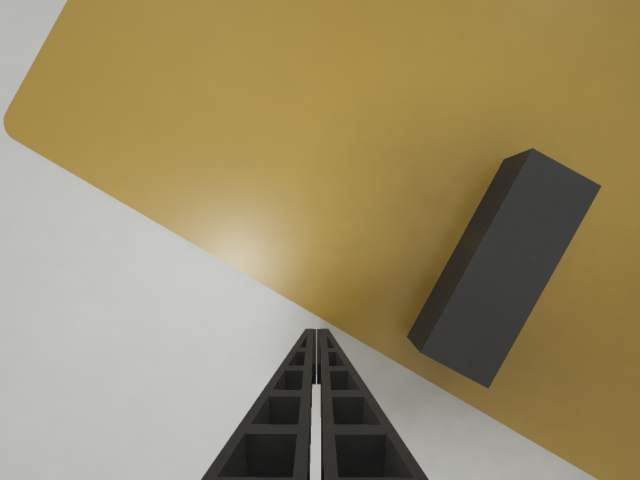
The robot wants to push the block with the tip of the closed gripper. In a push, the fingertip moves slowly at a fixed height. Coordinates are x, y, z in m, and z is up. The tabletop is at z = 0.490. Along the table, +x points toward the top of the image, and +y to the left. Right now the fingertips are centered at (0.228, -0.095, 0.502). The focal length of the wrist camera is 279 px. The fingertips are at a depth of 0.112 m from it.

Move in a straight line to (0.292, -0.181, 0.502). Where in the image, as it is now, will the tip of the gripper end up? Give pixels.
(533, 177)

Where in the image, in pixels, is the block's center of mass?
(496, 267)

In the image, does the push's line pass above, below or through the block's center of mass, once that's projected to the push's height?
Above it

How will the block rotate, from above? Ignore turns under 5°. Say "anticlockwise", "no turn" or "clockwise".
clockwise
